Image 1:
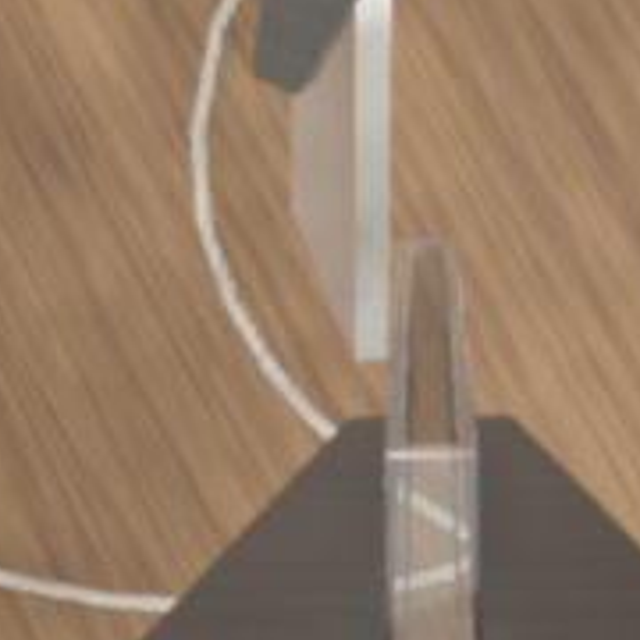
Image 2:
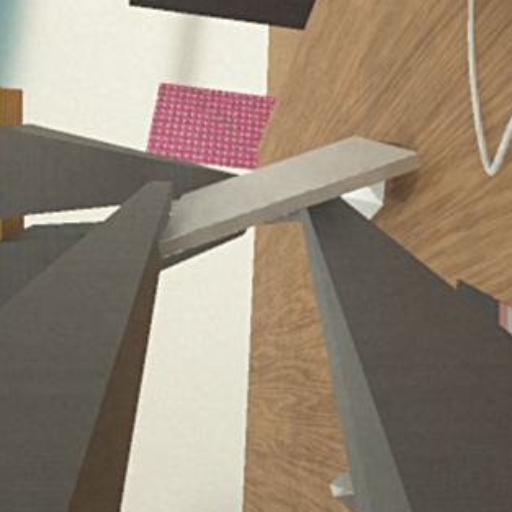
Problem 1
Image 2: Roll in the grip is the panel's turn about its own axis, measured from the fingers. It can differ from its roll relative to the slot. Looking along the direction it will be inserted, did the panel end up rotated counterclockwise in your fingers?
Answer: Yes
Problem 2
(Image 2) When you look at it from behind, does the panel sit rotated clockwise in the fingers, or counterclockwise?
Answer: counterclockwise
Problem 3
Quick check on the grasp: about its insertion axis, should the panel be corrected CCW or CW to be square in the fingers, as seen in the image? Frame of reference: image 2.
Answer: CW
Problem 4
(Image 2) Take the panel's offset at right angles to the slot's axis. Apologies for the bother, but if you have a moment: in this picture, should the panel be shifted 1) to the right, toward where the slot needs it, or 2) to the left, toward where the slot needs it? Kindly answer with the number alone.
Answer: 2
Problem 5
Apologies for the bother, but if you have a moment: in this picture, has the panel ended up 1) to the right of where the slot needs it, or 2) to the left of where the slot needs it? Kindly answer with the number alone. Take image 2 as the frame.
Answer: 1
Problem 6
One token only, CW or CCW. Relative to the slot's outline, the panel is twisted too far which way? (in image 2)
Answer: CCW
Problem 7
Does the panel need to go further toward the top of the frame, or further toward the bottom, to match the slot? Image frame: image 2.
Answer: Further toward the bottom
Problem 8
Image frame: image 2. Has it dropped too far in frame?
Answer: No
